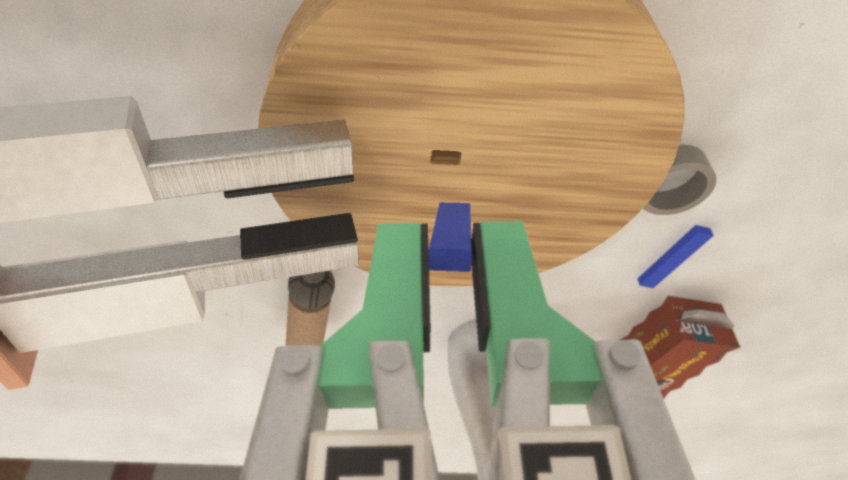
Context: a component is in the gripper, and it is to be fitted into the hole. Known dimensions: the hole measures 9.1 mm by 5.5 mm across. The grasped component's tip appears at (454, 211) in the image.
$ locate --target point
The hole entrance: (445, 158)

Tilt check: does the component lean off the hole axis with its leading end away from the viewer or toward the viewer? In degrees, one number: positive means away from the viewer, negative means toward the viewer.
35
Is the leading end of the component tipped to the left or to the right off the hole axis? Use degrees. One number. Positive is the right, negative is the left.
2
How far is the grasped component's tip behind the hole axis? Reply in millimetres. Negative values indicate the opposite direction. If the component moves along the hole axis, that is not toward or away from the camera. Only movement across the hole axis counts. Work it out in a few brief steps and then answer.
Leading end at (454, 211), hole at (445, 158)
Gap along the axis ≈ 30.7 mm
Pushed straight in, it lands at (448, 133)
Its miss has a component of 24.8 px toward the viewer
Scale that way ≈ 2.57 px/mm
Offset = 24.8 / 2.57 = 9.6 mm
Answer: -9.6
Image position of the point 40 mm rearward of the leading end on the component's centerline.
(449, 260)
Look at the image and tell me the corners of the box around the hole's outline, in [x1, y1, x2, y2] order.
[430, 150, 461, 165]
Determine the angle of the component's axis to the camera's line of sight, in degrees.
13°
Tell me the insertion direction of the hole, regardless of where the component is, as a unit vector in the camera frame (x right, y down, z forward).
[-0.02, -0.77, 0.64]
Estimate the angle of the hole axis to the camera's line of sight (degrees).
42°
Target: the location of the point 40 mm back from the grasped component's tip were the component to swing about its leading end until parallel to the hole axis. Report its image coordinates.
(465, 352)
